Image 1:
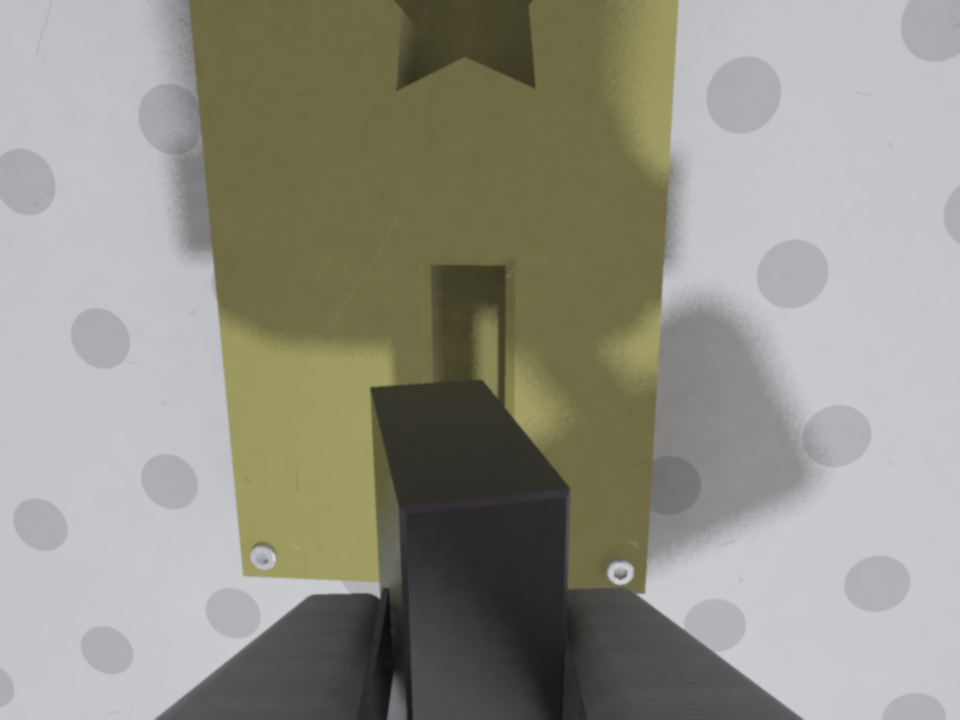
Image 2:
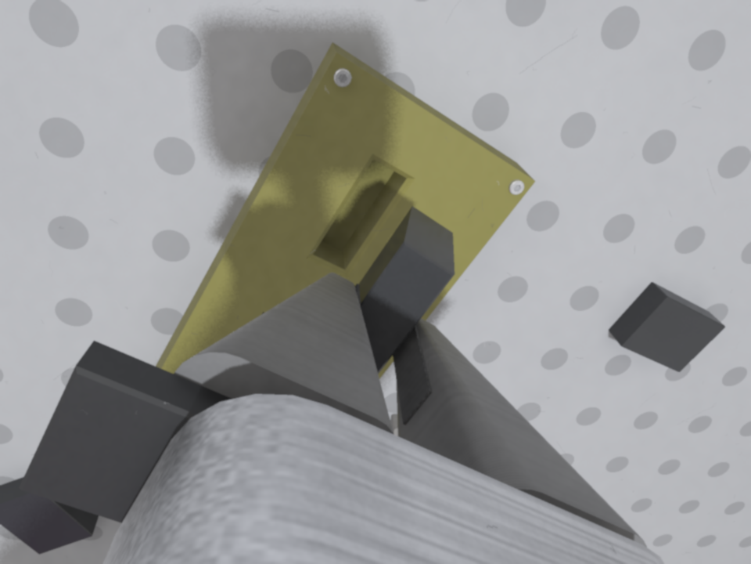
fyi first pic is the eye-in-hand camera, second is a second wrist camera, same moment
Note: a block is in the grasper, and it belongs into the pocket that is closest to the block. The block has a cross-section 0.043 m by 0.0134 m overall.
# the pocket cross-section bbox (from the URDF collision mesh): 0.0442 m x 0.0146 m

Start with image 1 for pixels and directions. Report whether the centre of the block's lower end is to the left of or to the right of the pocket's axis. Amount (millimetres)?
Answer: Right, 3.3 mm
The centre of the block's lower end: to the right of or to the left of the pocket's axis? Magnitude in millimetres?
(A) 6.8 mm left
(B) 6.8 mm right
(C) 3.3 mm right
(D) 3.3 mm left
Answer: C
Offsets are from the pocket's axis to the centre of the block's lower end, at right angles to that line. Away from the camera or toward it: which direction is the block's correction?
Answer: Toward the camera.
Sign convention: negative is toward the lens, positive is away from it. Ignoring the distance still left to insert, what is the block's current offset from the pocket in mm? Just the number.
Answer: 6.8
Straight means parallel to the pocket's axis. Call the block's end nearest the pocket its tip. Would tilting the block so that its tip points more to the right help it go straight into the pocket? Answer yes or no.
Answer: yes
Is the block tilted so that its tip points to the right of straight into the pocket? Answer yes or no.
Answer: no
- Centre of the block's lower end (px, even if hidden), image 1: [430, 545]
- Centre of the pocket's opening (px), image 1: [468, 378]
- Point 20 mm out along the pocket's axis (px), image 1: [455, 408]
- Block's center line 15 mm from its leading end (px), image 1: [451, 614]
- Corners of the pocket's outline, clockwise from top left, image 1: [429, 266], [505, 266], [504, 482], [433, 480]
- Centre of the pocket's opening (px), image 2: [359, 219]
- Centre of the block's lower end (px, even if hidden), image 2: [389, 279]
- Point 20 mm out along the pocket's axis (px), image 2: [365, 245]
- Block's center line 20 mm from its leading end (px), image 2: [382, 308]
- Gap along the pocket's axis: 53.8 mm
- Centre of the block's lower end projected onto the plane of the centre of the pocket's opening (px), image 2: [367, 202]
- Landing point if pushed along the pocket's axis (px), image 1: [472, 414]
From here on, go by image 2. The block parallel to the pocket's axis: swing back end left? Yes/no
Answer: No
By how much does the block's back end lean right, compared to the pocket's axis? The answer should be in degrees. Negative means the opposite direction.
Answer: -11
